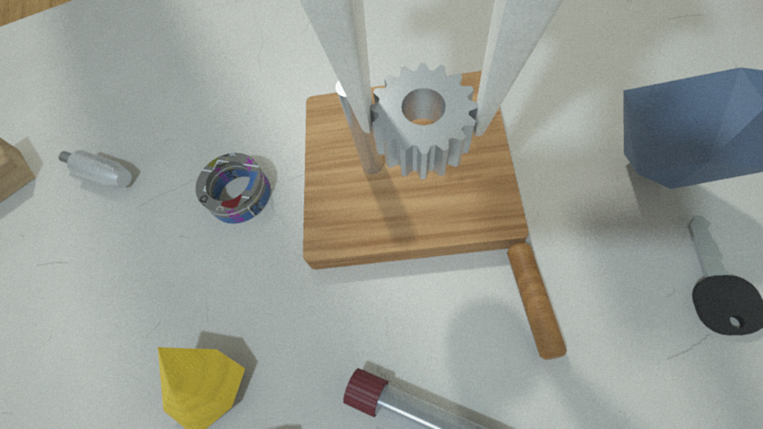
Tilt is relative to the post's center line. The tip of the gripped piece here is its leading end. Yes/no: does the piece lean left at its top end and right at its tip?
no
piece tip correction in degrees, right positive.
4
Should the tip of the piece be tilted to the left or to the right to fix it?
The tip should be tilted to the right.
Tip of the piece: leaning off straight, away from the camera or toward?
Away
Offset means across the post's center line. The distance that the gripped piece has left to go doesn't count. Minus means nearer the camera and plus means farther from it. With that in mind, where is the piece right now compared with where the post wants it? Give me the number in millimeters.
-27.0 mm
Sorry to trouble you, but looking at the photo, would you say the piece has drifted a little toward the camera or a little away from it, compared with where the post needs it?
toward
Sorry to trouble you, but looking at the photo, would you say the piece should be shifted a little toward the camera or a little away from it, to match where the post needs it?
away
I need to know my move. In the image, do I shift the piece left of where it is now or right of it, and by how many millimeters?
Left of it, 17.5 mm
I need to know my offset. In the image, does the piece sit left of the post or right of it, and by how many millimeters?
Right of it, 17.5 mm
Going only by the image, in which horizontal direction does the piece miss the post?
Rightward
